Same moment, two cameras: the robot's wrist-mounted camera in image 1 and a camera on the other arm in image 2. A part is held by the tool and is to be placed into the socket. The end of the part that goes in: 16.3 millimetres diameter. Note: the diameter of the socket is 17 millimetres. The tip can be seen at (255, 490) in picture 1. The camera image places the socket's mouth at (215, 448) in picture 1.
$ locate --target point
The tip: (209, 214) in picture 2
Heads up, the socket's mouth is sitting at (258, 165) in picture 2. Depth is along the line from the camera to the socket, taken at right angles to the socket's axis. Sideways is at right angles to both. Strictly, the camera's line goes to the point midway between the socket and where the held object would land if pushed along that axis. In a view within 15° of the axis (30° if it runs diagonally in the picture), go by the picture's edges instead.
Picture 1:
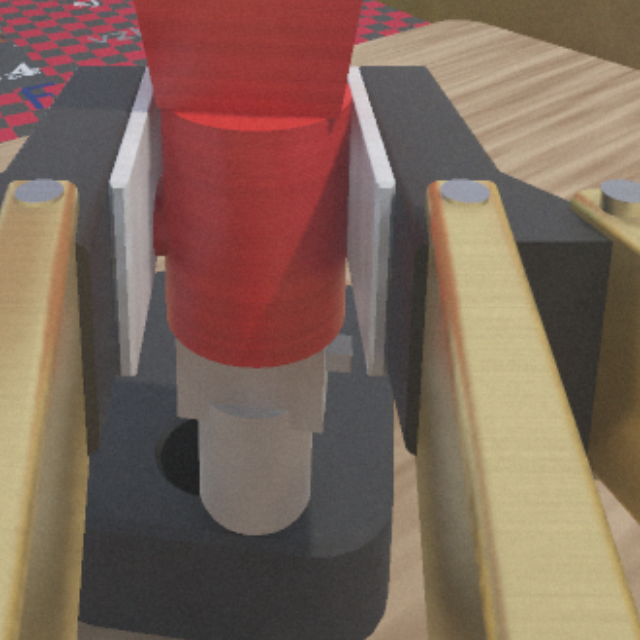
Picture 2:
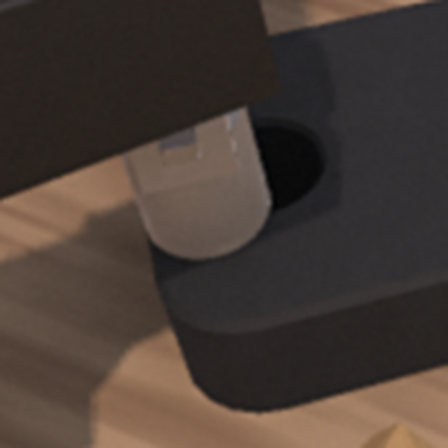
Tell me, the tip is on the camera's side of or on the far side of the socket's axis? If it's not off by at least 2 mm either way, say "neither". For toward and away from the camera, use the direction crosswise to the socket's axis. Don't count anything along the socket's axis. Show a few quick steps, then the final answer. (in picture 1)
Picture 1: tip at (255, 490), socket at (215, 448)
Picture 2: tip at (209, 214), socket at (258, 165)
Let g be the gap along the axis, d the offset away from picture 1's camera, and s the offset to the right in picture 1
s ≈ 6.1 mm
In picture 1 it looks -5.6 mm out along the axis: 0.73 g + 0.68 d - 0.02 s = -5.6
In picture 2 it looks -7.9 mm across the axis (right is positive): 0.99 d + 0.14 s = -7.9
Solving: g = 0.7 mm, d = -8.8 mm
Answer: Camera's side
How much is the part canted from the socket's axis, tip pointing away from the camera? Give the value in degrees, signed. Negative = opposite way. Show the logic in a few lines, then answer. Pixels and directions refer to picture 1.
Tip at (255, 490)
50 mm back along its center line: (255, 182)
If it were straight, that would be at (255, 182)
The difference has a component of 0.0 px towards the camera
At about 3.62 px/mm, that's 0.0 / 3.62 = 0.0 mm
Its upper end leans asin(0.0 / 50) = 0° that way
Answer: 0
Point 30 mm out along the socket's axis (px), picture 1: (212, 280)
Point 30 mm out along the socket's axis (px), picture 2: (213, 2)
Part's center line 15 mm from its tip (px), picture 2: (184, 136)
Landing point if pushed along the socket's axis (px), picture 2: (210, 217)
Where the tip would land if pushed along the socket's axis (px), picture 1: (255, 493)
